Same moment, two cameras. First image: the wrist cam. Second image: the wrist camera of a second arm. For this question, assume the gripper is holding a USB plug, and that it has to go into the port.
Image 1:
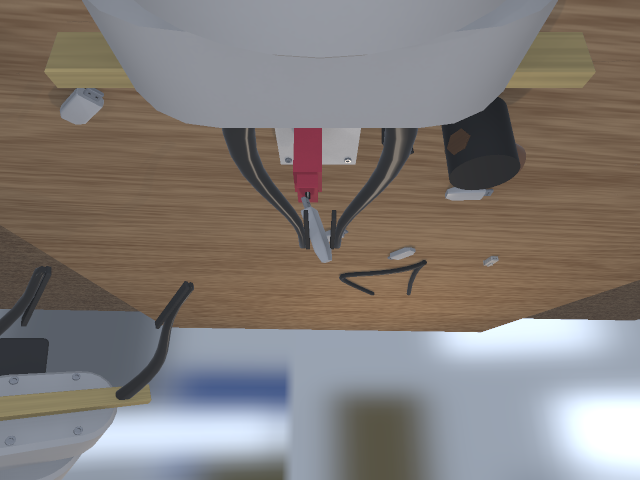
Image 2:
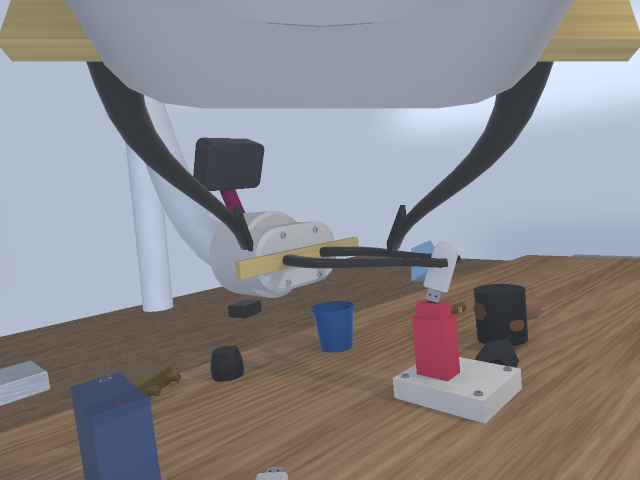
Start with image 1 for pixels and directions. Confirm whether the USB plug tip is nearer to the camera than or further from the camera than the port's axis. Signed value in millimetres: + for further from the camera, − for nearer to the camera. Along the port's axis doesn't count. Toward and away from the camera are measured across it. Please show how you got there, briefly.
Image 1: tip at (304, 198), port at (307, 195)
Image 2: tip at (431, 301), port at (432, 302)
Let g be the gap along the axis, d the offset away from image 1's camera, and s the offset to the right in image 1
s ≈ -1.6 mm
In image 1 it looks 1.5 mm out along the axis: 0.88 g + 0.48 d = 1.5
In image 2 it looks -0.4 mm across the axis (right is positive): 0.83 d + 0.56 s = -0.4
Solving: g = 1.4 mm, d = 0.6 mm
Final answer: 0.6
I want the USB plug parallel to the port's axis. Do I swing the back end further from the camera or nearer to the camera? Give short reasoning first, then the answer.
If it were straight, the USB plug would be seen about 62° from end-on
It's seen about 74° from end-on
Its back end leans 74 - 62 = 12° further from the camera, so its tip points nearer to the camera
Final answer: nearer
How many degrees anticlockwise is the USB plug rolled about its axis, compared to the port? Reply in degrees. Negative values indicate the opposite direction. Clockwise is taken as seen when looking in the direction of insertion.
18
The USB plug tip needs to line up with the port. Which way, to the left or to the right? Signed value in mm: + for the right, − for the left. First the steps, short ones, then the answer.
Tip at (304, 198), port at (307, 195)
Gap along the axis ≈ 1.4 mm
Pushed straight in, it lands at (304, 196)
Its miss has a component of 3.0 px to the left
Scale that way ≈ 1.88 px/mm
Offset = 3.0 / 1.88 = 1.6 mm
Final answer: 1.6
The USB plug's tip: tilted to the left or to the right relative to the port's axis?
left
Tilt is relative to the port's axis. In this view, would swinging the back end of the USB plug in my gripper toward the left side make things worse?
No
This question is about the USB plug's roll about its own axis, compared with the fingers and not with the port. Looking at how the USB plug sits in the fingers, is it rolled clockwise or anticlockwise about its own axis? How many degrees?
16 degrees anticlockwise
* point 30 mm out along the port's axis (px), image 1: (307, 248)
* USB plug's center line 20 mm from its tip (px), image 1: (317, 233)
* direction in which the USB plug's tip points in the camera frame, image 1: [-0.33, -0.93, 0.17]
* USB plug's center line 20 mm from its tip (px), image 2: (441, 268)
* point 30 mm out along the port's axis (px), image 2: (428, 252)
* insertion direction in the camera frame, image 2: [0.10, 0.99, 0.10]
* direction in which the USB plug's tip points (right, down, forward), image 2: [-0.27, 0.96, -0.01]
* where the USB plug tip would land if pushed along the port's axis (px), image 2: (432, 303)
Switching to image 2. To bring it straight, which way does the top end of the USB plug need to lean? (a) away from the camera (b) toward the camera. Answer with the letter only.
b
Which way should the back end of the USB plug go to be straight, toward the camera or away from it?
Toward the camera, by 11°.
